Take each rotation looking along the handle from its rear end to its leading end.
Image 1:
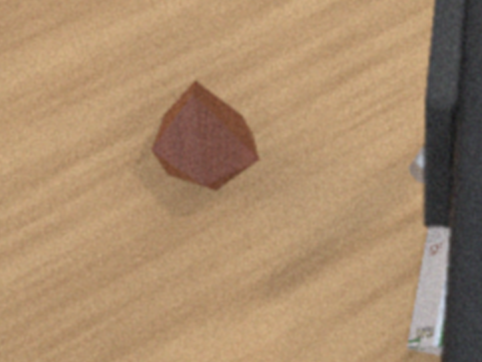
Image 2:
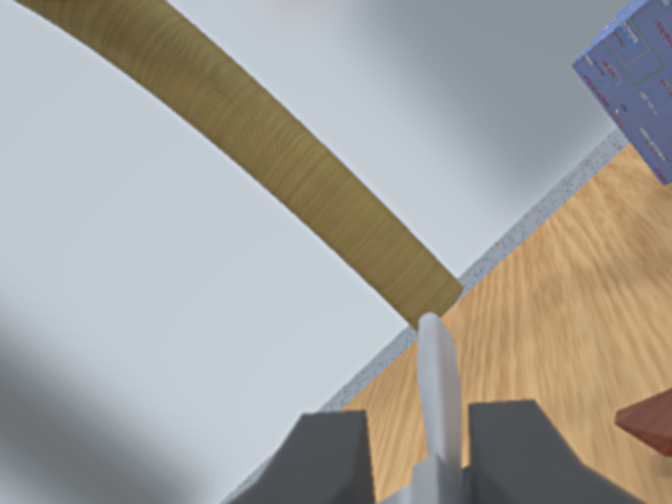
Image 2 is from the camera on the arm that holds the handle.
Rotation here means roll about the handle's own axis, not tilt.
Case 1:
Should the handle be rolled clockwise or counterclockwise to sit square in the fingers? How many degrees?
Clockwise, 32°

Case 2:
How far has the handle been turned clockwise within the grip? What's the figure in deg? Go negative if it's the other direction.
-32
